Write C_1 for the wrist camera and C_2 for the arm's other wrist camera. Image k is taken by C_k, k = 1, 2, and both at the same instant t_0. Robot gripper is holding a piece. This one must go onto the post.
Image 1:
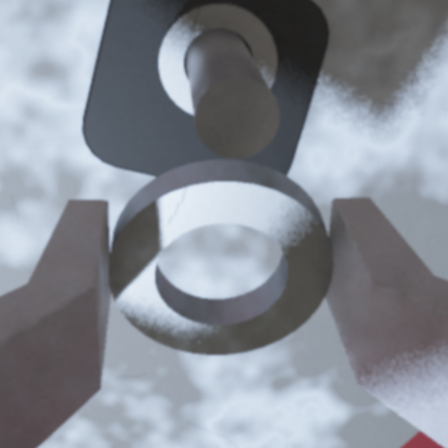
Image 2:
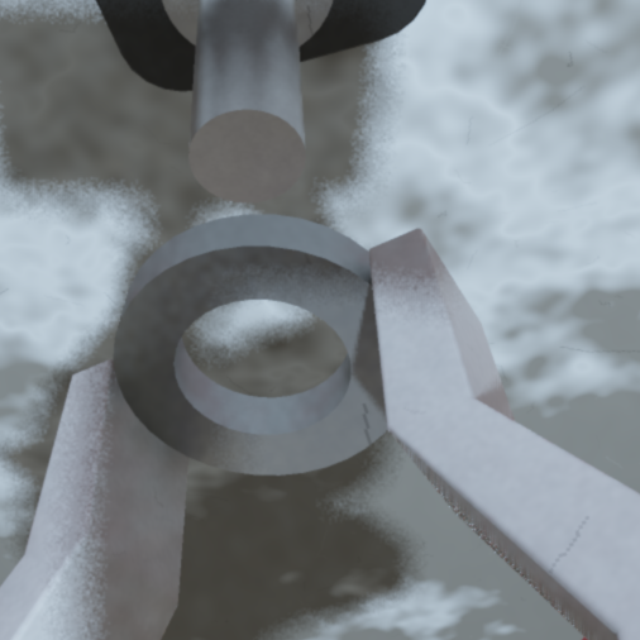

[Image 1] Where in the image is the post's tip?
[237, 118]
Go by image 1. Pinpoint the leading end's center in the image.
[219, 250]
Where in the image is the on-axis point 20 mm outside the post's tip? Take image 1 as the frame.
[249, 155]
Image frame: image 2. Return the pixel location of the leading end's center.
[265, 334]
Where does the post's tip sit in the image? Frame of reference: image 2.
[247, 158]
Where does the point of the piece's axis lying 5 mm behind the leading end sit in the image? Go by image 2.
[262, 366]
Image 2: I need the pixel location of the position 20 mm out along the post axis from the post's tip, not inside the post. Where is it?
[247, 260]
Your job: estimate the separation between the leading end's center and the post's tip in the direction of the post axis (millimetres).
40.1 mm
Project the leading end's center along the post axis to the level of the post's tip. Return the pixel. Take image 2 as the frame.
[262, 104]
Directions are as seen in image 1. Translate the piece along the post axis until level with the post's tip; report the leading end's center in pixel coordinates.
[203, 151]
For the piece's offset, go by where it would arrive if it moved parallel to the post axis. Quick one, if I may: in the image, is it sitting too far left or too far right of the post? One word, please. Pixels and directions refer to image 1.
left
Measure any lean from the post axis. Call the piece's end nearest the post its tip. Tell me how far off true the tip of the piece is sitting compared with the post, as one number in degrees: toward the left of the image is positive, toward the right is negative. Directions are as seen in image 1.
-4°
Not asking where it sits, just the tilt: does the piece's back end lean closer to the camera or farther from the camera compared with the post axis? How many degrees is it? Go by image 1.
Farther, 9°
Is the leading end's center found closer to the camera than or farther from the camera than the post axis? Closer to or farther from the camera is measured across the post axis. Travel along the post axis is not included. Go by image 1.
Farther
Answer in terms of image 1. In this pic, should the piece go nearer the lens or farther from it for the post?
Nearer
